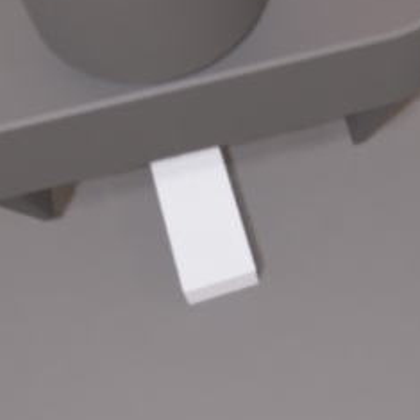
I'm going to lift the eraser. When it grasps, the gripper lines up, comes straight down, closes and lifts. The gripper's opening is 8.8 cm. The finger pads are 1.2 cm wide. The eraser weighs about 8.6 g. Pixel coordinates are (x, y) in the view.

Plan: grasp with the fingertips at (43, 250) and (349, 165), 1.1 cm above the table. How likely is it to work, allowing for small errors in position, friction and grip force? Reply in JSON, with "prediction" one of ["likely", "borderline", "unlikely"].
{"prediction": "borderline"}
